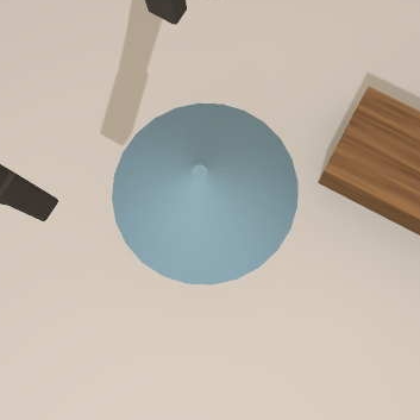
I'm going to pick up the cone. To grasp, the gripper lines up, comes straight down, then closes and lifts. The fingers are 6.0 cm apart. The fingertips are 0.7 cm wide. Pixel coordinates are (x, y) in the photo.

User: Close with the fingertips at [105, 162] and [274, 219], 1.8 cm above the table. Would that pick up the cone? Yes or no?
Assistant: No
